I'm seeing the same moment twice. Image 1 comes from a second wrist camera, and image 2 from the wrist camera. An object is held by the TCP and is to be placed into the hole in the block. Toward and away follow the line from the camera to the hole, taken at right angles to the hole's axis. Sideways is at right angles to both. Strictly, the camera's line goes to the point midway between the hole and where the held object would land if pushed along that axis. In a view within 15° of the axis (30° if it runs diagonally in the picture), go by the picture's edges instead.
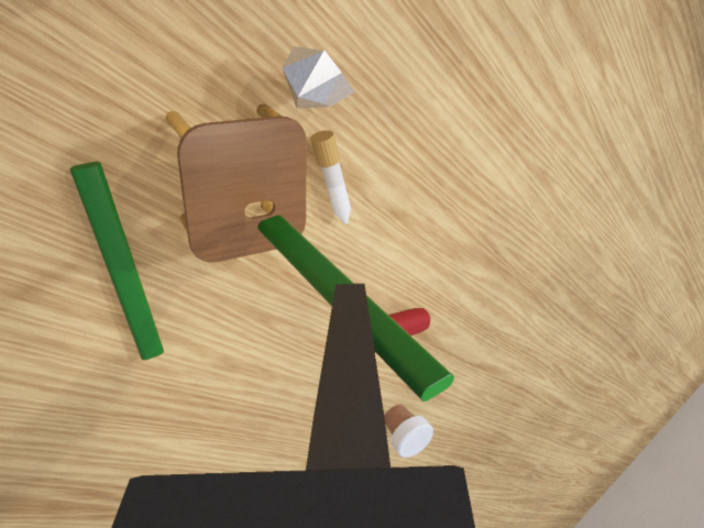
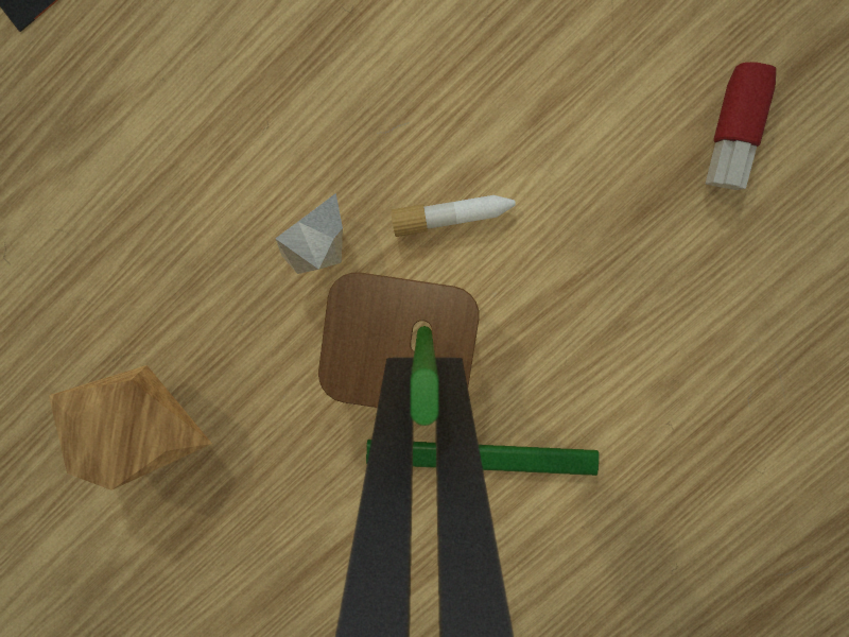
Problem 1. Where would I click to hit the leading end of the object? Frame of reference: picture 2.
[424, 341]
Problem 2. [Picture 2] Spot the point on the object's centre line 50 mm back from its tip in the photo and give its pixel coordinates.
[424, 364]
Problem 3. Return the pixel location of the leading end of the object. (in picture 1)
[270, 223]
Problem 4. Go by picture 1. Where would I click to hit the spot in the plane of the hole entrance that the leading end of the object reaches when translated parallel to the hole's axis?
[261, 213]
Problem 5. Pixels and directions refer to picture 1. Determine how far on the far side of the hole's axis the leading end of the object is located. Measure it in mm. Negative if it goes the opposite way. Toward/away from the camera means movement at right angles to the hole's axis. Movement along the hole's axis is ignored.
1.3
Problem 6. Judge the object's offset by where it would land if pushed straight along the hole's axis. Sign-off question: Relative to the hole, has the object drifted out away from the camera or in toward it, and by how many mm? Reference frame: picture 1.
Out away from the camera, 1.3 mm
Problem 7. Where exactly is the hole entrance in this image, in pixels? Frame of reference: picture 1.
[260, 209]
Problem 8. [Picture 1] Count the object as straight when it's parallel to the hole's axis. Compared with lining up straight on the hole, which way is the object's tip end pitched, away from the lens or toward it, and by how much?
Toward the lens, 3°
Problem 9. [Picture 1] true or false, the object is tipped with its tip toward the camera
true
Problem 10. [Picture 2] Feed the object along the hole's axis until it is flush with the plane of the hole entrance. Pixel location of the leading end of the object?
[425, 337]
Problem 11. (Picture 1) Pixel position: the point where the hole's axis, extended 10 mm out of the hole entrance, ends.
[270, 221]
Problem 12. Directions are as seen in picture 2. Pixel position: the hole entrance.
[421, 337]
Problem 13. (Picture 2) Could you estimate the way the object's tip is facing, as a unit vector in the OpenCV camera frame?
[0.00, -0.07, 1.00]
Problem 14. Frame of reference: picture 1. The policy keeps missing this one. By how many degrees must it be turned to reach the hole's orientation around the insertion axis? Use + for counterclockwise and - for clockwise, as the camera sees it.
-8°
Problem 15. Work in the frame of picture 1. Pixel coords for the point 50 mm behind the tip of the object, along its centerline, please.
[346, 298]
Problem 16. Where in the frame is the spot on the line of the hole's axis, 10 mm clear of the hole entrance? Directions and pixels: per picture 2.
[420, 342]
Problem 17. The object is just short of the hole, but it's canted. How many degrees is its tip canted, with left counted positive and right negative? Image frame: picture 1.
+3°
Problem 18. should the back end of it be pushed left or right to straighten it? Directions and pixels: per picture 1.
left
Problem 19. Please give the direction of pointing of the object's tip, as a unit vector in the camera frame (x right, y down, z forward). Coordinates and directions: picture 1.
[-0.54, -0.48, 0.69]
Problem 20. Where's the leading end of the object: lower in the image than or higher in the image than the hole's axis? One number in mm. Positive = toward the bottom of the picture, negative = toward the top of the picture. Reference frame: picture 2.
-0.2
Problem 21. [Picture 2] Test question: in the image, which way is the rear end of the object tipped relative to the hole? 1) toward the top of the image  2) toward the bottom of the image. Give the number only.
1
